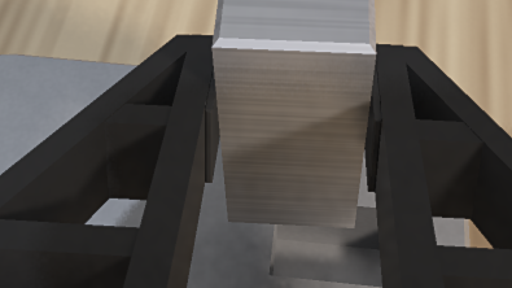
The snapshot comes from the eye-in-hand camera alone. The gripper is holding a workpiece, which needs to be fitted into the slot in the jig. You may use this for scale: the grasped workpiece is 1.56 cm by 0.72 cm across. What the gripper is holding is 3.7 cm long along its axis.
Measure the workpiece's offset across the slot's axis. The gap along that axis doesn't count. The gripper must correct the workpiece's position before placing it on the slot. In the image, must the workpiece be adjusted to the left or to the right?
To the right
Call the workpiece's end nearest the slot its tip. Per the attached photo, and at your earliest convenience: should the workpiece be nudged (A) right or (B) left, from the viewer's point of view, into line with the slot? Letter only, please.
A
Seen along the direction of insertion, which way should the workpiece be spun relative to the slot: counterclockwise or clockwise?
It should be spun clockwise.
